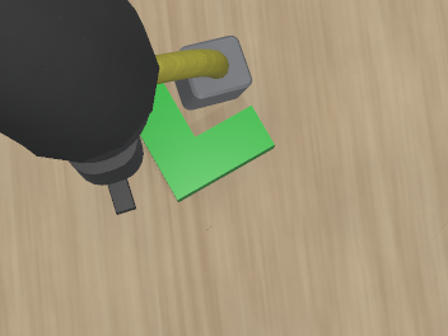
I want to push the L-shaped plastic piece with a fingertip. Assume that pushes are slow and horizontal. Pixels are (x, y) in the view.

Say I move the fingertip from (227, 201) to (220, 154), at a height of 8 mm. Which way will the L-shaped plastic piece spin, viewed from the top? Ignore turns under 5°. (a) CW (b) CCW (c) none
b
